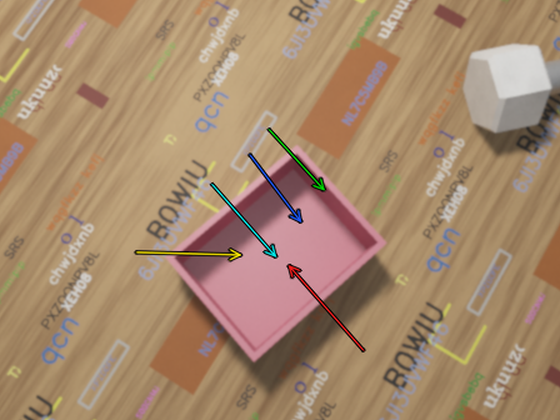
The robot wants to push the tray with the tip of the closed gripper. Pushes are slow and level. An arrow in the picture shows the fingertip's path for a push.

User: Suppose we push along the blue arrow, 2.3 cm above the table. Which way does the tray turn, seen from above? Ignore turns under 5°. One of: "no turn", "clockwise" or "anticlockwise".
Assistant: clockwise
